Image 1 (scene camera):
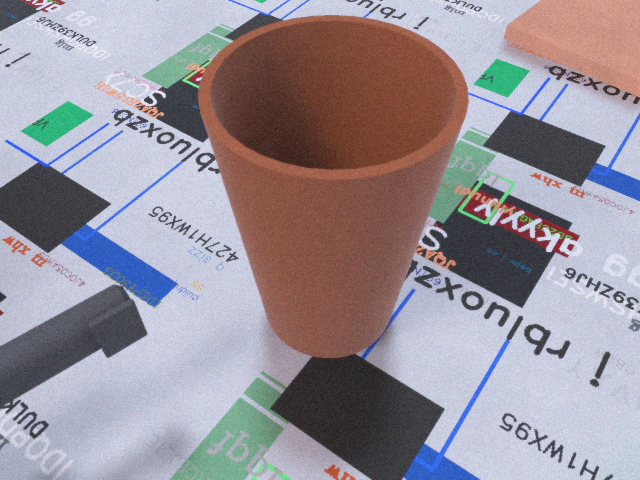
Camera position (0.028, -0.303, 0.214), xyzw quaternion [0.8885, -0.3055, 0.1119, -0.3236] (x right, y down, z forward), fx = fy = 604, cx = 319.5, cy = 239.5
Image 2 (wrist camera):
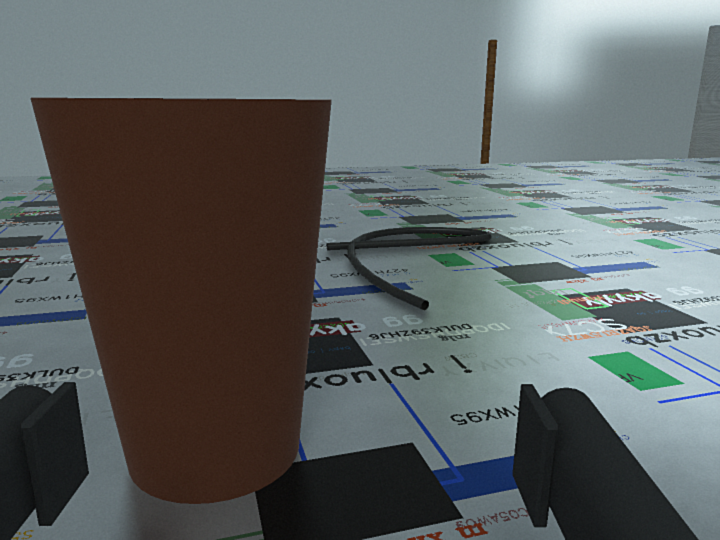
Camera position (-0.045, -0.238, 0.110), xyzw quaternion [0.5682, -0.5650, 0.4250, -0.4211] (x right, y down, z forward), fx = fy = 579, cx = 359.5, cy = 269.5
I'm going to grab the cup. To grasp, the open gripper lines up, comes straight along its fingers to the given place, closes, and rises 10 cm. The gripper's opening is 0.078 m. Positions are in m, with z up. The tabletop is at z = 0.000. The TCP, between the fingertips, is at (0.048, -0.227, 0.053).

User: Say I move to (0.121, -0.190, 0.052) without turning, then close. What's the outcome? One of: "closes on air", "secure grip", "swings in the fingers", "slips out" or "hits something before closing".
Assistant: secure grip

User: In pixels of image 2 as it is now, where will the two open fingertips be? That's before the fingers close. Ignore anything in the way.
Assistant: (70, 296) and (329, 298)
